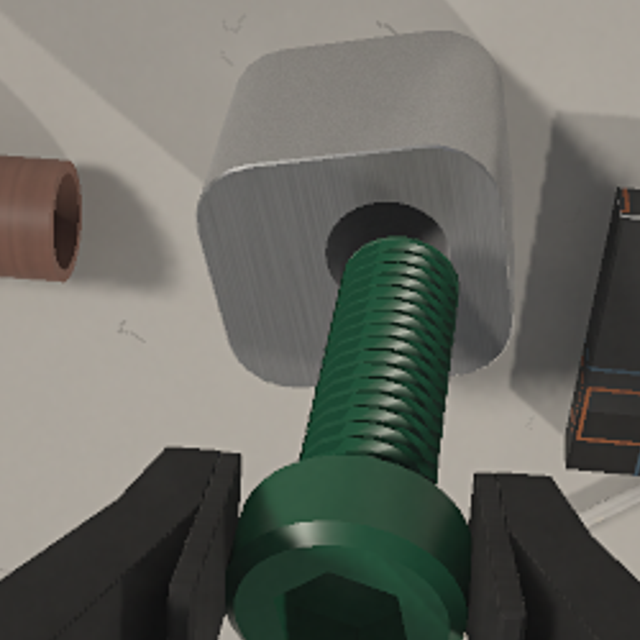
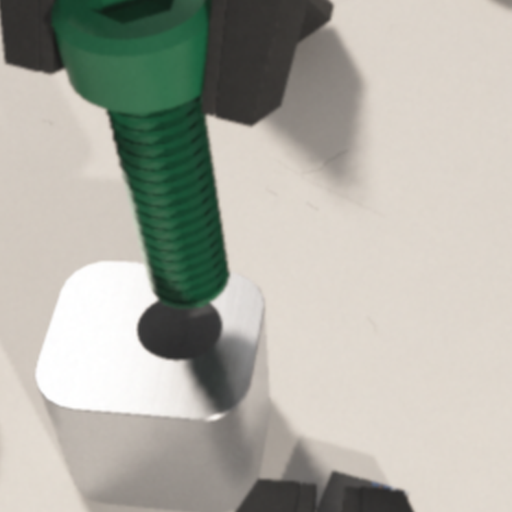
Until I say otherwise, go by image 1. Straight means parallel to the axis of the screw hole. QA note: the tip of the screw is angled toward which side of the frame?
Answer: Right
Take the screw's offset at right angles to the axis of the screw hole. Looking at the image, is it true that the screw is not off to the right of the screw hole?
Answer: No
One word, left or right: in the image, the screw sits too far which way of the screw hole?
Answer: right
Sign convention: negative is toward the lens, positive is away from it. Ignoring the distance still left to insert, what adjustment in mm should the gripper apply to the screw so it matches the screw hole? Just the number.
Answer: 3
